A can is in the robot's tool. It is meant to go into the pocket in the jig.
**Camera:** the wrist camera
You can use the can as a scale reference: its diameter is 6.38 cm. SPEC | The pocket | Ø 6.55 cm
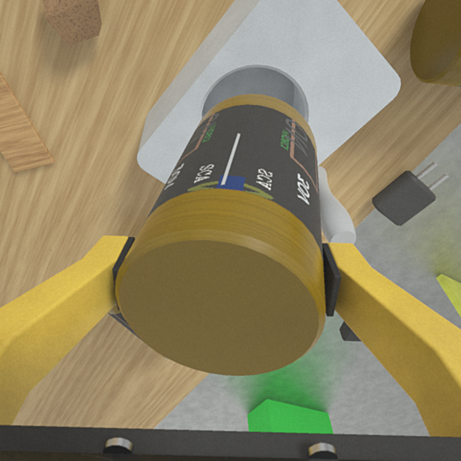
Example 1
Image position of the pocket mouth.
(253, 122)
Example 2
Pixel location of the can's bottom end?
(253, 154)
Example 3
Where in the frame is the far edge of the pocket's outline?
(264, 165)
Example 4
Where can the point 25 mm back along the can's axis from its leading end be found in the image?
(248, 179)
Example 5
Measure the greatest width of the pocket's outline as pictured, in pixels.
106
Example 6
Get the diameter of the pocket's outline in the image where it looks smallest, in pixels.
97
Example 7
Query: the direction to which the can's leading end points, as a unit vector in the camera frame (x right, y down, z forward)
[0.14, -0.61, 0.78]
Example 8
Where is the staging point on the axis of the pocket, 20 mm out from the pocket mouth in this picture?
(257, 137)
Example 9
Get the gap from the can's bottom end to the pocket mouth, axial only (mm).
50.9
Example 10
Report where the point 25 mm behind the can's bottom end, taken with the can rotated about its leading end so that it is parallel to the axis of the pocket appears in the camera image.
(259, 181)
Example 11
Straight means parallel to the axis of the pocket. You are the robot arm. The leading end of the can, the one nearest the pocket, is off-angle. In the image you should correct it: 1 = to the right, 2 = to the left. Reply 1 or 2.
2
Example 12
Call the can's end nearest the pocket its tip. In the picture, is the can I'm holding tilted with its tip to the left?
No
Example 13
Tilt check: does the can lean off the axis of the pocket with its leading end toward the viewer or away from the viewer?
Away
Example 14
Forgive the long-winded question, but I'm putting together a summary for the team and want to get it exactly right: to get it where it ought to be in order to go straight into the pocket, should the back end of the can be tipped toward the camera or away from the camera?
Away
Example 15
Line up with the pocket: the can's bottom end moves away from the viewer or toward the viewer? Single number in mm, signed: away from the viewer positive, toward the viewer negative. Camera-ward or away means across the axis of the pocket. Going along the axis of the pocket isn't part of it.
7.1
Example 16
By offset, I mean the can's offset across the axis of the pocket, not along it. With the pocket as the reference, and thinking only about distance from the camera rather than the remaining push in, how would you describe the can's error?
Closer to the camera than the target
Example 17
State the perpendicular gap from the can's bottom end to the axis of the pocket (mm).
8.3
